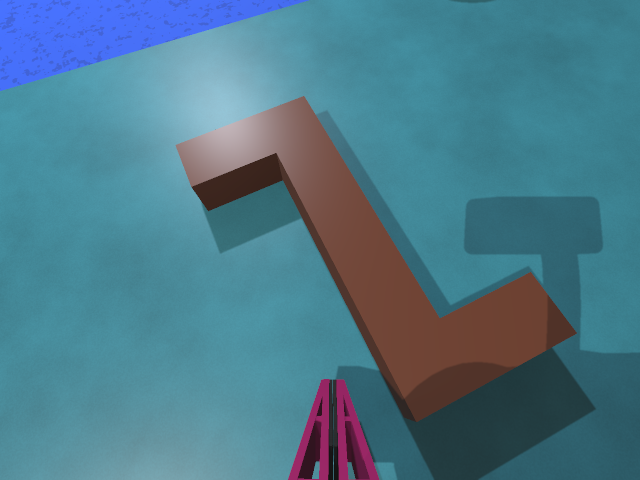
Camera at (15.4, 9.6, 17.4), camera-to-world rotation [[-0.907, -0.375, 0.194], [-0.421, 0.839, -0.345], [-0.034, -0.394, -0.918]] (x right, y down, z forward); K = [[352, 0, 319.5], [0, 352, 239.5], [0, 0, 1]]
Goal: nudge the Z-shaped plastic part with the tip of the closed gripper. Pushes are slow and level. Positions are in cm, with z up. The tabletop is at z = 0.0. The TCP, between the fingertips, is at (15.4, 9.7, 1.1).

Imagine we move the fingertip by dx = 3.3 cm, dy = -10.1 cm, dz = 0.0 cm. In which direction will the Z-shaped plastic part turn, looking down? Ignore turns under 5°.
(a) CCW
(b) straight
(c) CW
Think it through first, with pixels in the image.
The push goes from (332, 395) to (352, 181).
In the image, it goes mostly up.
The center of mass is at (348, 237).
The push's line passes through the center of mass.
Pushing up, through the center of mass, slides it with almost no turn.
Answer: b

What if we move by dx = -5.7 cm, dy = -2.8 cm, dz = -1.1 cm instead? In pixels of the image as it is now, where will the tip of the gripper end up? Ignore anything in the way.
(474, 391)

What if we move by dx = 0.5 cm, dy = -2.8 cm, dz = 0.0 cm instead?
(349, 328)
